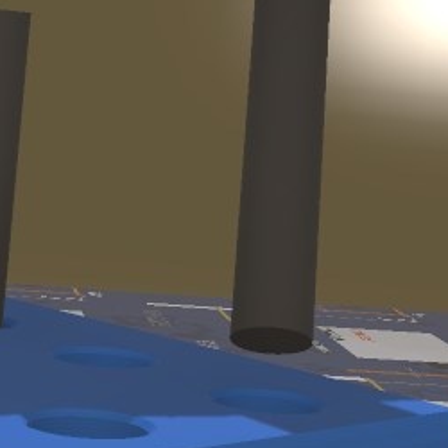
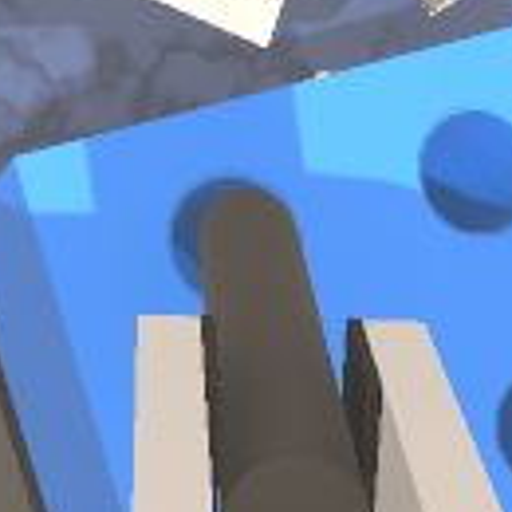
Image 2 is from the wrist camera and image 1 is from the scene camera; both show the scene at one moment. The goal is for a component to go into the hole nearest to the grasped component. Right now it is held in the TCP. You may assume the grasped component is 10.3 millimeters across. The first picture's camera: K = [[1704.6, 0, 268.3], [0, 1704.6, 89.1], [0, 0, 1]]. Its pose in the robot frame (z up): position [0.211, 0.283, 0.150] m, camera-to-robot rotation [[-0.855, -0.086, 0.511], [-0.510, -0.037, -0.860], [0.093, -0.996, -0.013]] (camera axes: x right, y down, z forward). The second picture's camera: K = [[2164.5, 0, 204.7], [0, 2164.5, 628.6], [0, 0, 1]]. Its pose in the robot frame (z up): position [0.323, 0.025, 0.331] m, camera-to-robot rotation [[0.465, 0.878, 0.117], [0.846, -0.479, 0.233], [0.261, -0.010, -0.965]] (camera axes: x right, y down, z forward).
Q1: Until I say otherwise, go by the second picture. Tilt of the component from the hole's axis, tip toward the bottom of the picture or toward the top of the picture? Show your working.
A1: Tip at (248, 238)
50 mm back along its center line: (272, 383)
If it were straight, that would be at (421, 125)
The difference has a component of 252.5 px toward the bottom of the picture
At about 12.22 px/mm, that's 252.5 / 12.22 = 20.7 mm
Its rear end leans asin(20.7 / 50) = 24° that way, so its tip points toward the top of the picture
Answer: up

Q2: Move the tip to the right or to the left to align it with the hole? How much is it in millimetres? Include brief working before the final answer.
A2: Tip at (248, 238), hole at (235, 239)
Gap along the axis ≈ 7.1 mm
Pushed straight in, it lands at (229, 250)
Its miss has a component of 5.8 px to the left
Scale that way ≈ 9.03 px/mm
Offset = 5.8 / 9.03 = 0.6 mm
Answer: right, 0.6 mm

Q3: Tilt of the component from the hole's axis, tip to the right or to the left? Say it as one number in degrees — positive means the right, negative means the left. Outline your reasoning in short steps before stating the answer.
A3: Tip at (248, 238)
50 mm back along its center line: (272, 383)
If it were straight, that would be at (421, 125)
The difference has a component of 126.2 px to the left
At about 11.62 px/mm, that's 126.2 / 11.62 = 10.9 mm
Its rear end leans asin(10.9 / 50) = 13° that way, so its tip points to the right
Answer: 13
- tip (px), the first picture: (271, 340)
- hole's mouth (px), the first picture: (266, 400)
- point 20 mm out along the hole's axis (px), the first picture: (281, 238)
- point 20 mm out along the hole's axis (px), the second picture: (291, 201)
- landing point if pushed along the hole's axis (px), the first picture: (265, 398)

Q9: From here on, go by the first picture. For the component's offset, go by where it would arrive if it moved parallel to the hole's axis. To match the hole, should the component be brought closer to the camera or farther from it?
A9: Closer

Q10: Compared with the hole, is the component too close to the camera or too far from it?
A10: Too far
